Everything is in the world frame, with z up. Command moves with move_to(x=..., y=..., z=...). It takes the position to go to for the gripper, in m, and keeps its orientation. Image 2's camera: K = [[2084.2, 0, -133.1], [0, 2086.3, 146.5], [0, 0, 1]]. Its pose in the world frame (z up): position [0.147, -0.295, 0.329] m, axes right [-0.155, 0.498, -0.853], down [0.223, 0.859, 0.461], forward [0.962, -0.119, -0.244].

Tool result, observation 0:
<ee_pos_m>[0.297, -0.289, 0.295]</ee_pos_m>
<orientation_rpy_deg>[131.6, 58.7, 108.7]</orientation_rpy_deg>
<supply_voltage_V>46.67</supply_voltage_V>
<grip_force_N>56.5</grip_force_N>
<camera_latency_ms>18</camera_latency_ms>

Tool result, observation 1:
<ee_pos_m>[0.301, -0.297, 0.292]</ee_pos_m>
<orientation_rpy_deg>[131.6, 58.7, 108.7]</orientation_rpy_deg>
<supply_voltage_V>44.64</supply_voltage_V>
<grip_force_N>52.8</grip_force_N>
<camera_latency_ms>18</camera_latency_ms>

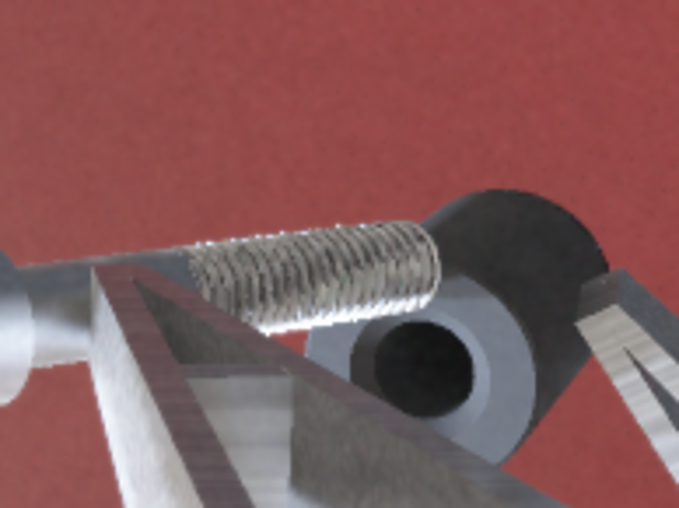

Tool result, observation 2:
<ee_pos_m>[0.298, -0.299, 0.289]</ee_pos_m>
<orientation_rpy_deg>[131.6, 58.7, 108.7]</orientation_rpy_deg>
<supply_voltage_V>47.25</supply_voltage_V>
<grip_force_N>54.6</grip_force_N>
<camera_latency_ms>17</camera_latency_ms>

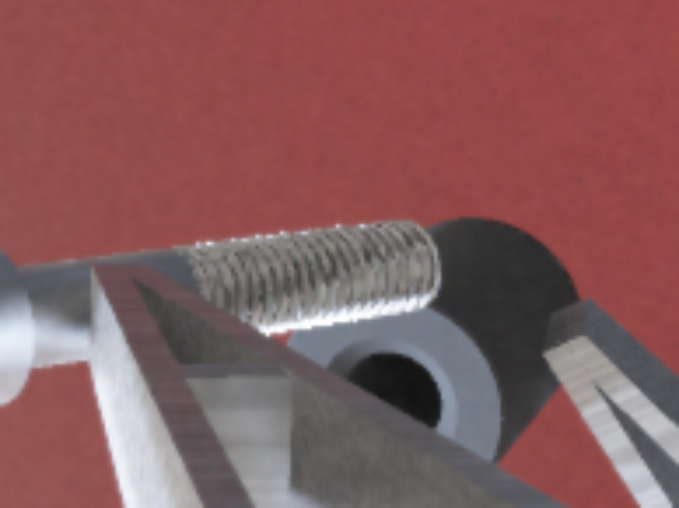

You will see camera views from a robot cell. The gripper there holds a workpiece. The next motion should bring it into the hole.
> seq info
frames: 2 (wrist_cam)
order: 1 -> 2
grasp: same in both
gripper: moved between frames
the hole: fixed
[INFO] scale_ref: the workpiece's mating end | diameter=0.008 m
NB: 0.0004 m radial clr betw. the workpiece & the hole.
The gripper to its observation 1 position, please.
move_to(x=0.301, y=-0.297, z=0.292)
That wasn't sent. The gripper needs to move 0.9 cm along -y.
move_to(x=0.298, y=-0.308, z=0.289)
